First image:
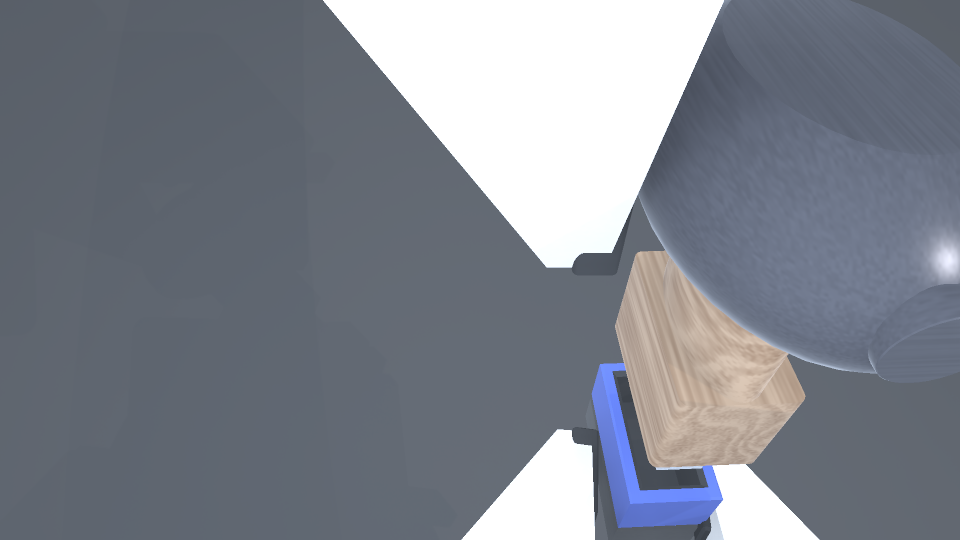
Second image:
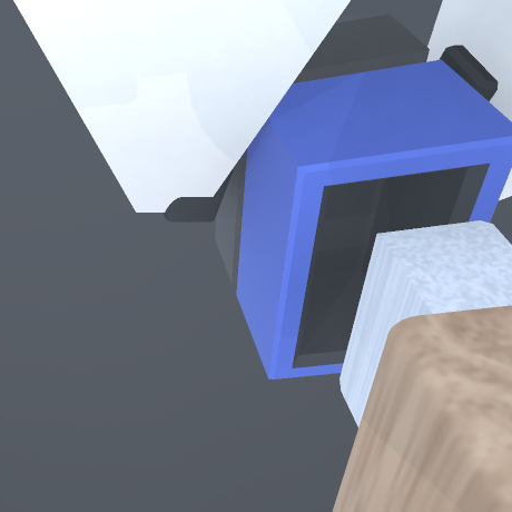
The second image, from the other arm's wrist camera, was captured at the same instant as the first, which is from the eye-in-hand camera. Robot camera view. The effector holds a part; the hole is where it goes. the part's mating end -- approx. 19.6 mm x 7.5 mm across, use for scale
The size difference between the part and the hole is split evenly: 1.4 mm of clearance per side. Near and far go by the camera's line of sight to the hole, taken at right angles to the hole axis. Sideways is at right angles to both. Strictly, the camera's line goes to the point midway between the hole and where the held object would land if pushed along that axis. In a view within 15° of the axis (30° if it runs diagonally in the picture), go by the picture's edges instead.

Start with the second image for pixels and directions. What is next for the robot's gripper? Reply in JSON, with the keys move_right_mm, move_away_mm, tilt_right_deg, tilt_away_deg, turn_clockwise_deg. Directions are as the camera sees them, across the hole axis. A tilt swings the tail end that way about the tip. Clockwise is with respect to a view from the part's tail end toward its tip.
{"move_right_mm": -0.5, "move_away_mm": 0.8, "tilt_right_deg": 0, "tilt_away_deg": 0, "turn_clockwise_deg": 0}
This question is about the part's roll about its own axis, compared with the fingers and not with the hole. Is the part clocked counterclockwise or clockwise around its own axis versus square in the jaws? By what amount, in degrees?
Counterclockwise, 2.0°
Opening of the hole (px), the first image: (656, 425)
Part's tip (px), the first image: (663, 418)
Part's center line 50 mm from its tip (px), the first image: (764, 211)
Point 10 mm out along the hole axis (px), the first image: (670, 397)
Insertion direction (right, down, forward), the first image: [0.00, 0.67, 0.74]
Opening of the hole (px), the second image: (376, 280)
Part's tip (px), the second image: (401, 308)
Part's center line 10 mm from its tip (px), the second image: (468, 415)
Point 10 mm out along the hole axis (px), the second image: (434, 374)
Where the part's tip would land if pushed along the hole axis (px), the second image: (379, 273)
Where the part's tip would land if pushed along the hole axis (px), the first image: (657, 429)
